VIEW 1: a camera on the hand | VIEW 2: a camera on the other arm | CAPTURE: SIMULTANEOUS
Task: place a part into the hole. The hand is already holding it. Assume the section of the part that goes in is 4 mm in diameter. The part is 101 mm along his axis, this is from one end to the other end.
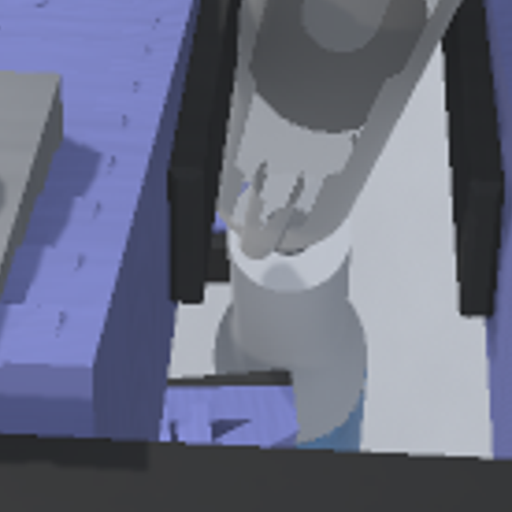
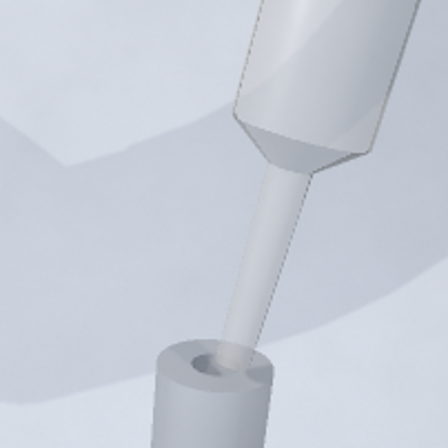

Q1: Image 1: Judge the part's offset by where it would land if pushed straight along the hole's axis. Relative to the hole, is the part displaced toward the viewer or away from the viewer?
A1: Toward the viewer
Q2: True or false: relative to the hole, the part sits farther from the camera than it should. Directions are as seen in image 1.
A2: False
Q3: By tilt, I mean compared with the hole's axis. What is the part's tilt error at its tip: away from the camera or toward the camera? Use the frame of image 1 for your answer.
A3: The tip is off by 9° away from the camera.
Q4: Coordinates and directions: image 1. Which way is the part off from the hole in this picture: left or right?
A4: left
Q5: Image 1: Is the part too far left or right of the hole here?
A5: left
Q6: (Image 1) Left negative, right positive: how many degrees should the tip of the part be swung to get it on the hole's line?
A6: 6°
